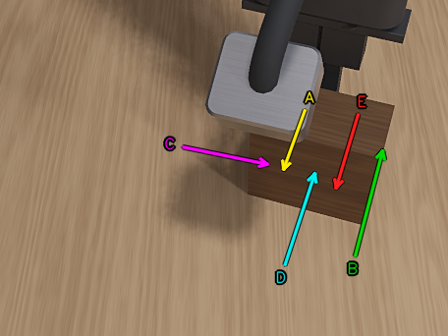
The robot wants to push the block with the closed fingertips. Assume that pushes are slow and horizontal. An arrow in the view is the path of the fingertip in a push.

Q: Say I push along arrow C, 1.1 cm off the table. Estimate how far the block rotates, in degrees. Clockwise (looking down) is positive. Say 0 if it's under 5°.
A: 0
